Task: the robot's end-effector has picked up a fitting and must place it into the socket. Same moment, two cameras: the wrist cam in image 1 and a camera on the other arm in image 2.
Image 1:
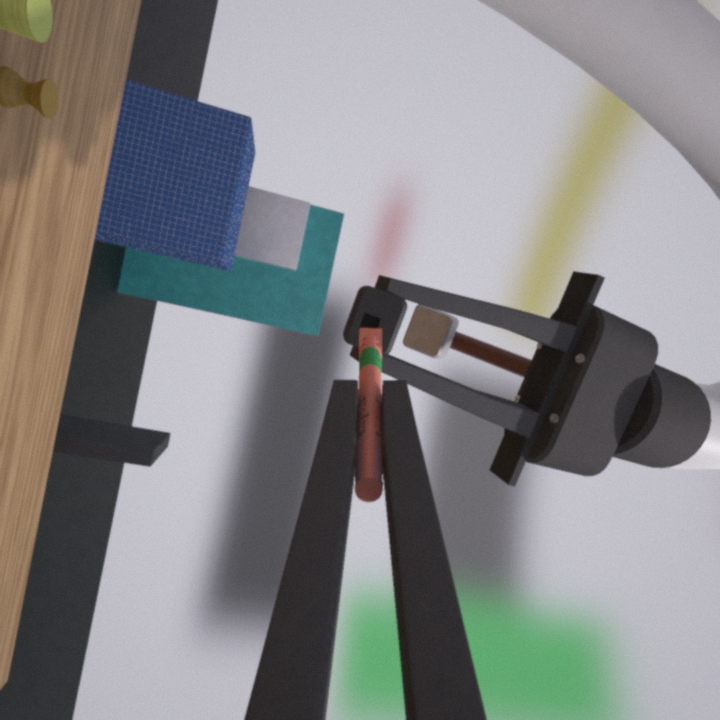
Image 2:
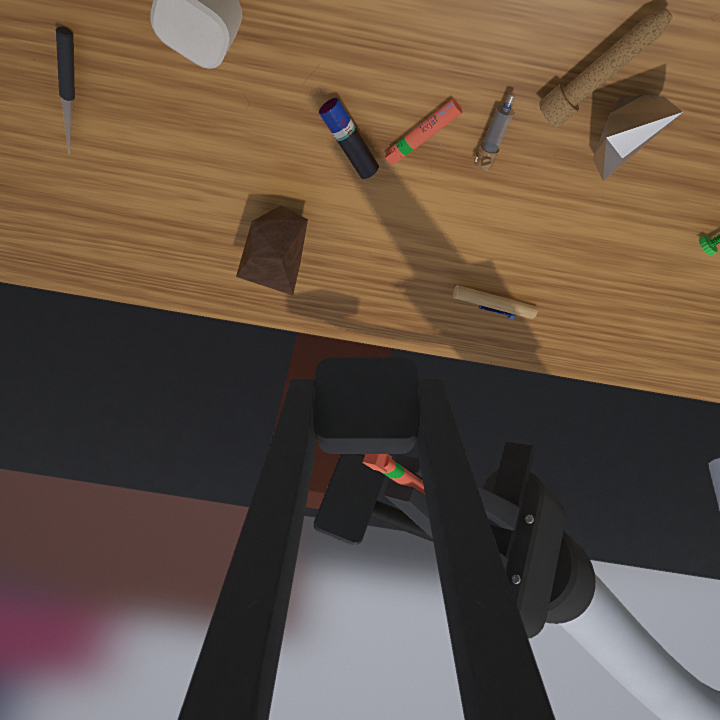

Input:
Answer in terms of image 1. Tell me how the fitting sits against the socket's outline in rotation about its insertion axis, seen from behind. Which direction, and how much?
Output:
Counterclockwise, 21 degrees
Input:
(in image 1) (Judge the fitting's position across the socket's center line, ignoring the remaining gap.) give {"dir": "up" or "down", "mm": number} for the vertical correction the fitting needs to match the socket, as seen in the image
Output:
{"dir": "down", "mm": 1.0}
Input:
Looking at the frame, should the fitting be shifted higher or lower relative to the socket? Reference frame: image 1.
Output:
Lower
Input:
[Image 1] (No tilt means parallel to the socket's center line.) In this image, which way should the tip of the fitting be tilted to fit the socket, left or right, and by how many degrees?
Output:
Left, 3 degrees
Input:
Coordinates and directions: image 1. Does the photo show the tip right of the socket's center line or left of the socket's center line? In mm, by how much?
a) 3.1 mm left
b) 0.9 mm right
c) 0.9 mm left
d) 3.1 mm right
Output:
a
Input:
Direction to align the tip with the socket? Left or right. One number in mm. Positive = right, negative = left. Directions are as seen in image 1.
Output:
+3.1
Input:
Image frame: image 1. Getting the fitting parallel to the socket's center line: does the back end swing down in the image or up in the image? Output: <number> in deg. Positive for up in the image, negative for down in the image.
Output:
+34
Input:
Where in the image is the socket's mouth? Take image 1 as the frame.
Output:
(370, 324)
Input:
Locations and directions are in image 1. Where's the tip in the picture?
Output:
(370, 336)
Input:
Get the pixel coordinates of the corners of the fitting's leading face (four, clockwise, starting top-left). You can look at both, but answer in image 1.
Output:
(359, 327), (381, 327), (381, 344), (359, 344)
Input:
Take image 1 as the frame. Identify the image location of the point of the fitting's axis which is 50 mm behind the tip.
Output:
(368, 474)
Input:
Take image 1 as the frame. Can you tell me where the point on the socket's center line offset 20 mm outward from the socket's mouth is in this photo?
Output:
(372, 328)
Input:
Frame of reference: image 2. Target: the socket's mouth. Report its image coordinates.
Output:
(373, 411)
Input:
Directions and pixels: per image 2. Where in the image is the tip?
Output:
(371, 455)
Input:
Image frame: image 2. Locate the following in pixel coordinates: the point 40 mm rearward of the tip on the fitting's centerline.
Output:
(419, 487)
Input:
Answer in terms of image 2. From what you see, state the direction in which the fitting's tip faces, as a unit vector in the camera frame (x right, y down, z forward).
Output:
[-0.55, -0.49, -0.68]
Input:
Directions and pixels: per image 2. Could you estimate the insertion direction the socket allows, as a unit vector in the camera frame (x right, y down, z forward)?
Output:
[0.00, -0.44, -0.90]
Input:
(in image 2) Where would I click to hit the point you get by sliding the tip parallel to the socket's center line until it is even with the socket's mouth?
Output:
(373, 400)
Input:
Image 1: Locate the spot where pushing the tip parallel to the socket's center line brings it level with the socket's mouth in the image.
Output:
(362, 321)
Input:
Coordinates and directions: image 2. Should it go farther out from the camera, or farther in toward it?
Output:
Farther in toward the camera, 3.3 mm.
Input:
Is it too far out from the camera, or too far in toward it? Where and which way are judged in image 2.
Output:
Too far out from the camera, 3.3 mm.
